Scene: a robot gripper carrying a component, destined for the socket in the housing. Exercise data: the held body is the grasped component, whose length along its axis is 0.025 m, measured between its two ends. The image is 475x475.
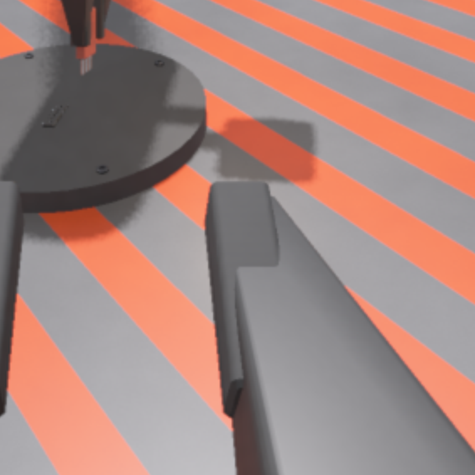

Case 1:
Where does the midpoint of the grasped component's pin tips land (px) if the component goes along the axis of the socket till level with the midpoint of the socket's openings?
[91, 116]

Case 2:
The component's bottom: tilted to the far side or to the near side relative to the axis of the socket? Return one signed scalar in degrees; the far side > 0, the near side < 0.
-16

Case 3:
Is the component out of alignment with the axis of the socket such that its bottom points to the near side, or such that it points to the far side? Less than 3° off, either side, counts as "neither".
near side

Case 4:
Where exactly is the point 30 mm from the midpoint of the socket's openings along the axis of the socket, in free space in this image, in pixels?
[45, 49]

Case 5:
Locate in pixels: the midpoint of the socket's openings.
[55, 113]

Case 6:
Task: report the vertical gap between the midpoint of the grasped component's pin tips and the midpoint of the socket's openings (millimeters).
20.7 mm

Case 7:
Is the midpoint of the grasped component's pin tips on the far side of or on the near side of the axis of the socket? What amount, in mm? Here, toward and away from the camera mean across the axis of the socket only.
near side, 5.9 mm

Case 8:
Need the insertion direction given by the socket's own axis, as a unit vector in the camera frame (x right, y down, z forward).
[0.09, 0.83, 0.55]

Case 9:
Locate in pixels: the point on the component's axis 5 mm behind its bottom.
[86, 59]

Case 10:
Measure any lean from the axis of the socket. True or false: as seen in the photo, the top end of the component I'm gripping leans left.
False

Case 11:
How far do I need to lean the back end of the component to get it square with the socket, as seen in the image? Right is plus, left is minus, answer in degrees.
-7°

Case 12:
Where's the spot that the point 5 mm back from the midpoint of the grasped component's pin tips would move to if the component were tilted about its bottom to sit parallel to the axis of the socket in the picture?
[84, 60]

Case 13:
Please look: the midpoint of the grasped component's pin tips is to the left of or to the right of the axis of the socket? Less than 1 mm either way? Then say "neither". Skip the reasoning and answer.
right

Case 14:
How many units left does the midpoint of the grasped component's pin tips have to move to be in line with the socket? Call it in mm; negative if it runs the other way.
14.8

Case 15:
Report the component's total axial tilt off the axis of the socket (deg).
17°
